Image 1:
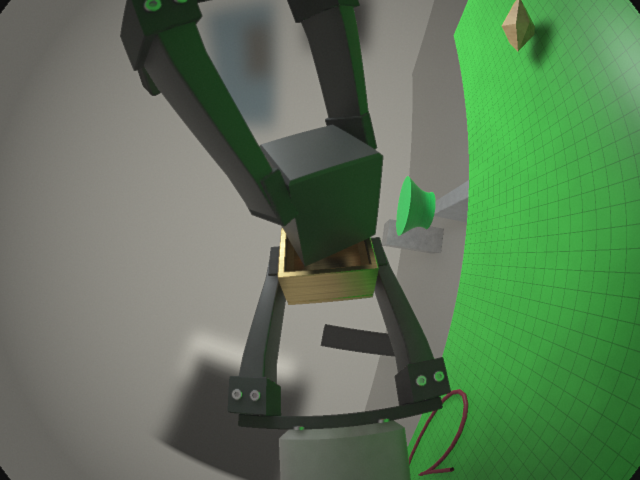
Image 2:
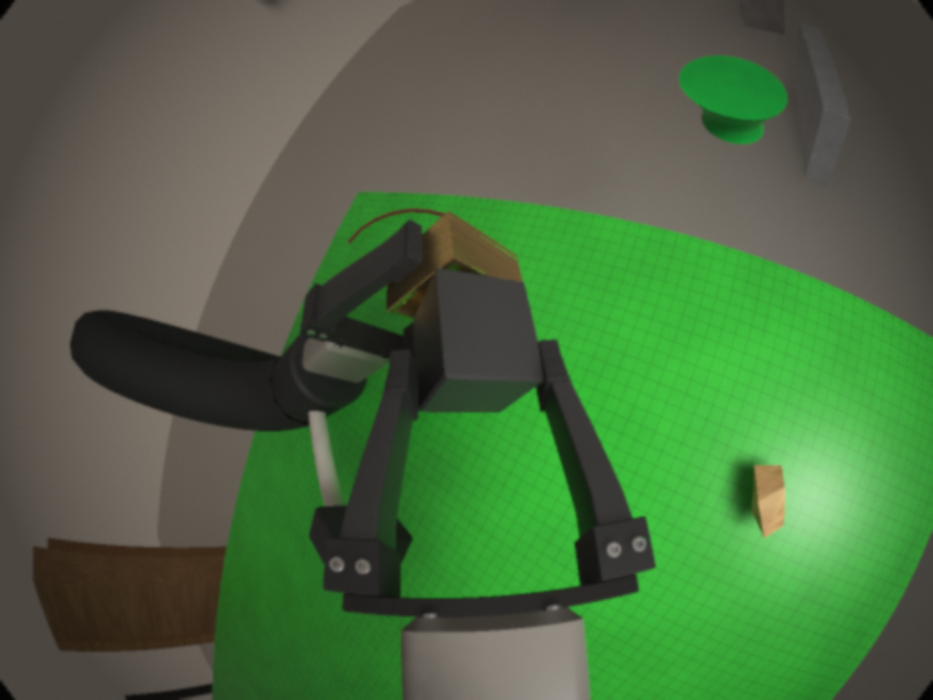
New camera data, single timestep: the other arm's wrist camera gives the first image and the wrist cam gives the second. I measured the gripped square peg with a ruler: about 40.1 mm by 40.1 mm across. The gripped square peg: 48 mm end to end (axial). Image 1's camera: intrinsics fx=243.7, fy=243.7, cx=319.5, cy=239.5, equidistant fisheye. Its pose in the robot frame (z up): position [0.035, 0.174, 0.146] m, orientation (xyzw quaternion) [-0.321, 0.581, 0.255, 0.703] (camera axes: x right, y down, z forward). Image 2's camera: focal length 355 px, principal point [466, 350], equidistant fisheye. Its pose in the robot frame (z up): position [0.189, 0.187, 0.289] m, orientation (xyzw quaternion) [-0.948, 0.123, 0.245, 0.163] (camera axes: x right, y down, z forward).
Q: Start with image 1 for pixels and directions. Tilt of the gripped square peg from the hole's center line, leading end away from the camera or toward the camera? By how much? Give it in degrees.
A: 0°

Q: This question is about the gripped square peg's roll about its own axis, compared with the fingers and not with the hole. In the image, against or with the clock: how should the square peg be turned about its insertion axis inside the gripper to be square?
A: against the clock

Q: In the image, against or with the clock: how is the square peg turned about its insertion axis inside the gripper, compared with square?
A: with the clock

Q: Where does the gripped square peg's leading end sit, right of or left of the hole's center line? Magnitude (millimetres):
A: 0.2 mm left

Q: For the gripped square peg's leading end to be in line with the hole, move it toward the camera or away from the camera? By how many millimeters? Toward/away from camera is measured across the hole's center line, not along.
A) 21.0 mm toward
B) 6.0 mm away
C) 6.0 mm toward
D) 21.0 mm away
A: C

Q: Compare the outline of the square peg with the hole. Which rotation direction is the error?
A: Counterclockwise

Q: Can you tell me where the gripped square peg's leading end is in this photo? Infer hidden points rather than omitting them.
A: [323, 227]

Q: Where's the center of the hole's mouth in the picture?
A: [324, 236]

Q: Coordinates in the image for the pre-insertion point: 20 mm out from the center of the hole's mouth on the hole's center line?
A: [321, 207]

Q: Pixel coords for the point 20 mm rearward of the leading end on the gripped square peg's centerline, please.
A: [320, 197]

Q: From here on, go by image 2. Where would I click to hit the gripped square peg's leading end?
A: [465, 299]

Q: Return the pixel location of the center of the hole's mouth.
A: [456, 304]

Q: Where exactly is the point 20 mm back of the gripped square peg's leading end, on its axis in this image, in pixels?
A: [470, 337]

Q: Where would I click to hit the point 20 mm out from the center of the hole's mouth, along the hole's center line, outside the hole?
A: [460, 341]

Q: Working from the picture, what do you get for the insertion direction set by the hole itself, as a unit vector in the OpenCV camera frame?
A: [-0.11, -0.89, 0.45]

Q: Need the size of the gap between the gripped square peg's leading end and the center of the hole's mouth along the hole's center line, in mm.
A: 1.0

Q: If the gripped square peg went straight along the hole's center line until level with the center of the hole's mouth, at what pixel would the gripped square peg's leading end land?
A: [465, 298]

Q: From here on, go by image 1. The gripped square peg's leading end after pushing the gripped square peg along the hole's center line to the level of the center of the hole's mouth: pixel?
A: [323, 228]

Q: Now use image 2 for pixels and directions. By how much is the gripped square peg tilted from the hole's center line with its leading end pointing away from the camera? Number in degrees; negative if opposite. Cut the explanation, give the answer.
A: 0
